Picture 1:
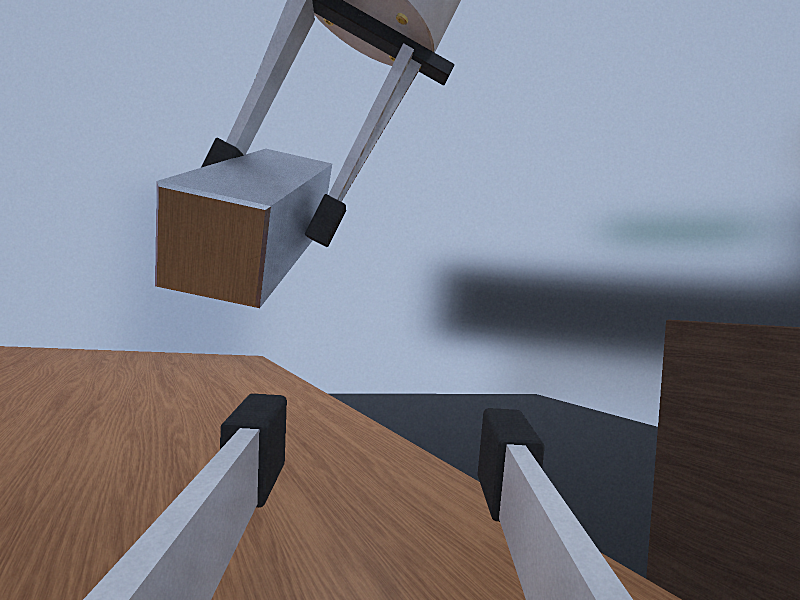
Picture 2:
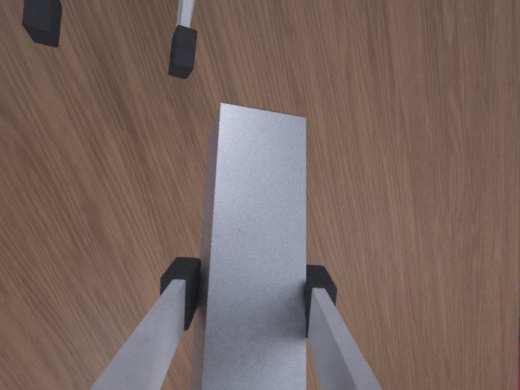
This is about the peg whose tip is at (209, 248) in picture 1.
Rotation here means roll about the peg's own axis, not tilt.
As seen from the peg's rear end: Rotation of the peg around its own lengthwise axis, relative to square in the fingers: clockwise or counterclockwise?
Clockwise
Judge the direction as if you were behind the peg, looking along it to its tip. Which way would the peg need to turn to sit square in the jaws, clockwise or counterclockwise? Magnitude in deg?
15° counterclockwise
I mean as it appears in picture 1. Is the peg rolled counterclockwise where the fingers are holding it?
Yes
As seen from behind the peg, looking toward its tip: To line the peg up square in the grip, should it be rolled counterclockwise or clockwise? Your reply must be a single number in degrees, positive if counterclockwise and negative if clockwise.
15
